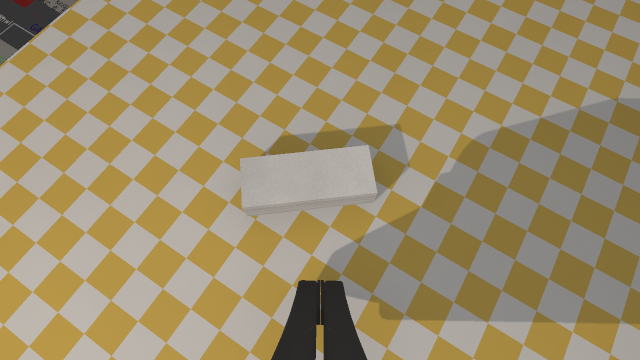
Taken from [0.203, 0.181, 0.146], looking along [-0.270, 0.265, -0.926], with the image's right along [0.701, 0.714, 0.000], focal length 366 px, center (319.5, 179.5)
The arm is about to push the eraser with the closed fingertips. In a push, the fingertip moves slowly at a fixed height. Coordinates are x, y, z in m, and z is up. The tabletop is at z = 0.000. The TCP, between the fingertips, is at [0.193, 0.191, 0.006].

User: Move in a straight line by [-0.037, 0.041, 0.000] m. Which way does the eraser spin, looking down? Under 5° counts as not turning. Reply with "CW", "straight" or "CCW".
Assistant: CCW

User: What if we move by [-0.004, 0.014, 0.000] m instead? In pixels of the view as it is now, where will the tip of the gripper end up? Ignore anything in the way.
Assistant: [339, 251]
